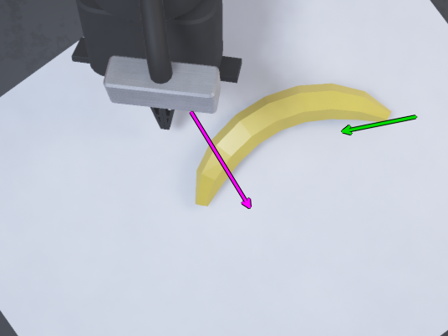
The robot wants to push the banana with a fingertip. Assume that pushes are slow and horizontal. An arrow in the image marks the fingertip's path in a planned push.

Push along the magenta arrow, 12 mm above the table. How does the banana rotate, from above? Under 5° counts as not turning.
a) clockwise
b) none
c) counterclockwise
c
